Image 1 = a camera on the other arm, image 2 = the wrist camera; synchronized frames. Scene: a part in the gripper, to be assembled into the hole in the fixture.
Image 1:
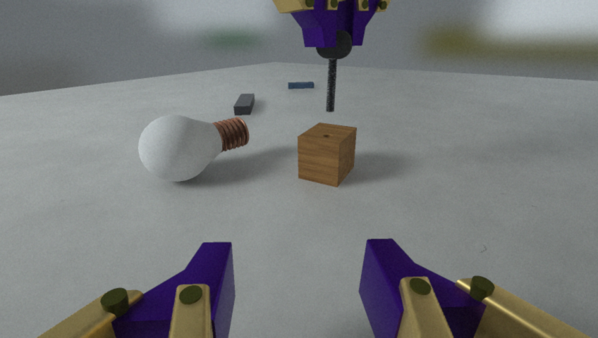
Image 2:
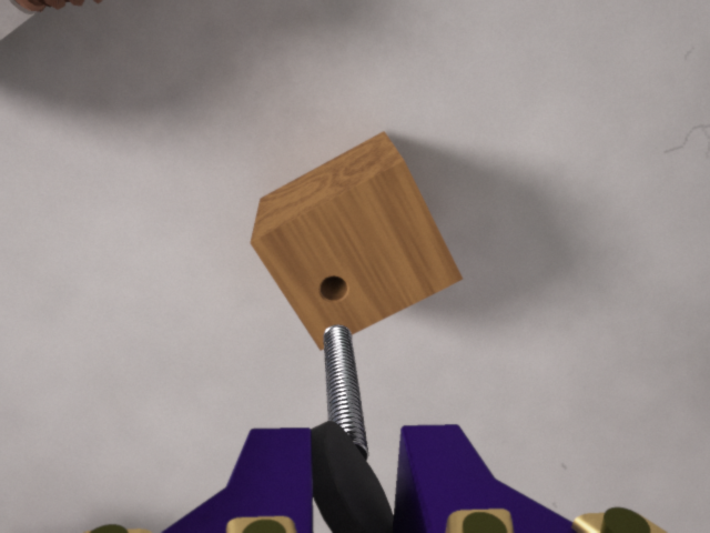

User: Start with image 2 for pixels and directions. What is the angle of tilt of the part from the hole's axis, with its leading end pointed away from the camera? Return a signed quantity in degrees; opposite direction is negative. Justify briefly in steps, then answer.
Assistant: Leading end at (337, 336)
30 mm back along its center line: (347, 438)
If it were straight, that would be at (348, 432)
The difference has a component of 6.0 px further from the camera
At about 5.1 px/mm, that's 6.0 / 5.1 = 1.2 mm
Its tail end leans asin(1.2 / 30) = 2° that way, so its leading end points nearer to the camera
Answer: -2

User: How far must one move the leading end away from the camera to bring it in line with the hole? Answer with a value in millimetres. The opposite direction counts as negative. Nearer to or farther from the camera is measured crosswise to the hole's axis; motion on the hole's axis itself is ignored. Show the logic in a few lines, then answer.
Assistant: Image 2: leading end at (337, 336), hole at (333, 289)
Image 1: leading end at (330, 111), hole at (327, 135)
Let g be the gap along the axis, d the offset away from image 2's camera, and s the offset to the right in image 2
s ≈ -0.4 mm
In image 2 it looks 9.6 mm out along the axis: 0.43 g + 0.9 d = 9.6
In image 1 it looks 16.8 mm out along the axis: 0.94 g - 0.24 d + 0.24 s = 16.8
Solving: g = 18.4 mm, d = 1.9 mm
Answer: -1.9
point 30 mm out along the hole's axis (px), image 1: (329, 93)
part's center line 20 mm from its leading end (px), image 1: (331, 81)
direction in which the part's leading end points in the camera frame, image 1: [0.00, 0.88, 0.47]
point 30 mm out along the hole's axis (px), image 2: (342, 359)
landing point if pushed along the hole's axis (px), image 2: (333, 296)
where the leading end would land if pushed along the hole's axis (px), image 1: (329, 136)
